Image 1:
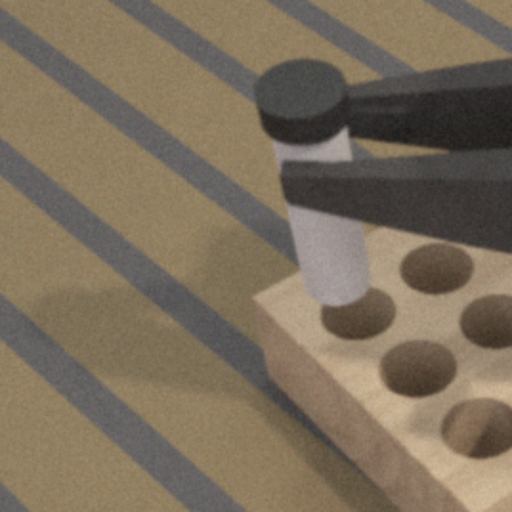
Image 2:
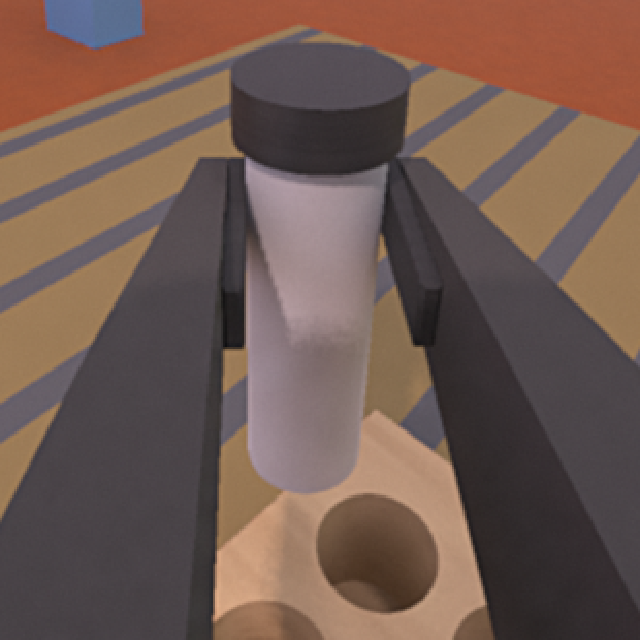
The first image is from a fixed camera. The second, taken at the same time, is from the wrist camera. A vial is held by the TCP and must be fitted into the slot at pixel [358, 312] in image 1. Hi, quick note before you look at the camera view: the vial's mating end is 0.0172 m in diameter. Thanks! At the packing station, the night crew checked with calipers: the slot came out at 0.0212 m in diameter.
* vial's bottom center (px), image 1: [338, 283]
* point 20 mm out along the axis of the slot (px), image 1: [350, 259]
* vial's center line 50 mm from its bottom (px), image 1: [308, 131]
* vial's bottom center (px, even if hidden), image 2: [303, 448]
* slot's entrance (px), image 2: [377, 549]
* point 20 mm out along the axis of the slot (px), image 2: [391, 472]
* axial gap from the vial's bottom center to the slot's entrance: 25.1 mm
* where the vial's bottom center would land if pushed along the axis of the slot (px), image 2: [293, 547]
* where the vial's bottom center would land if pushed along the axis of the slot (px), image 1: [349, 350]

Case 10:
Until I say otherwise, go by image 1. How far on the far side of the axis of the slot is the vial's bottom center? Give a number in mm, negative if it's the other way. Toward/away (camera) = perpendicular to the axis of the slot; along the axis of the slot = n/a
-13.8

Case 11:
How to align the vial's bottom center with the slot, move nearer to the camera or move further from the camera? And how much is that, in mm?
further, 13.8 mm

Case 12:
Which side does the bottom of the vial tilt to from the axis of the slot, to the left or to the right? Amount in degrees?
right, 1°

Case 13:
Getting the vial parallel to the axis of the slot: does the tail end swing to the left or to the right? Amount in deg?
right, 1°

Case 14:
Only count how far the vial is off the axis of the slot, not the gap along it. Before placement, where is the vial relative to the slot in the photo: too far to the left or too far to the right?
It's too far to the left.

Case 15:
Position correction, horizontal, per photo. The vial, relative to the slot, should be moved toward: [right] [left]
Right

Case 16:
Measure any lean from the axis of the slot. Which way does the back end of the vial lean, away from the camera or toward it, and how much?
Toward the camera, 2 degrees.

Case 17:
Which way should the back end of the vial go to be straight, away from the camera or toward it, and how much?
Away from the camera, 2 degrees.

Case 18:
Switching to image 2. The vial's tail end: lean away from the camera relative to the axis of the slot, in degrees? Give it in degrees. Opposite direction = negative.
0
